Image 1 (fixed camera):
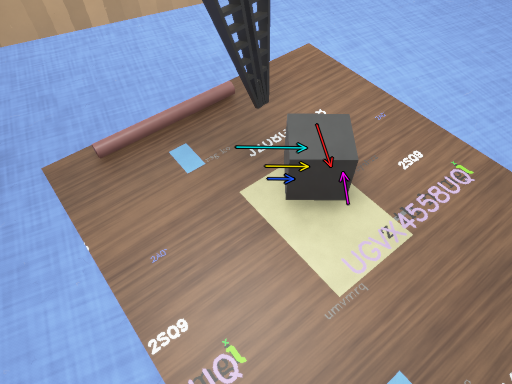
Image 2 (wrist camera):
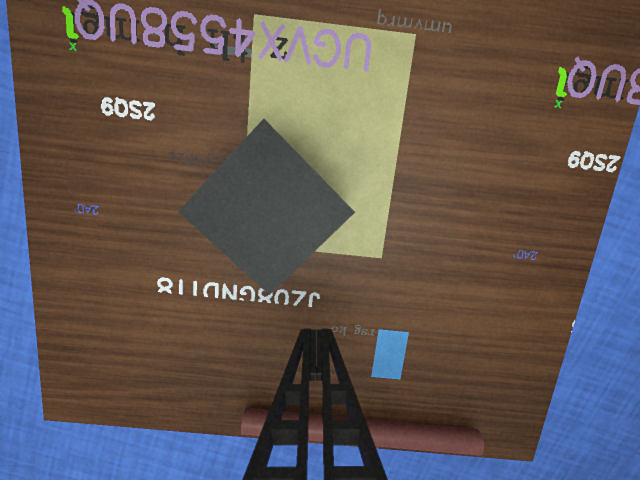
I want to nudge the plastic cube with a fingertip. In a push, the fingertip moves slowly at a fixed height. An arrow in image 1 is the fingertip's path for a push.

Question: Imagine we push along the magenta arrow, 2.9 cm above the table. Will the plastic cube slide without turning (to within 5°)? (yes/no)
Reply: no
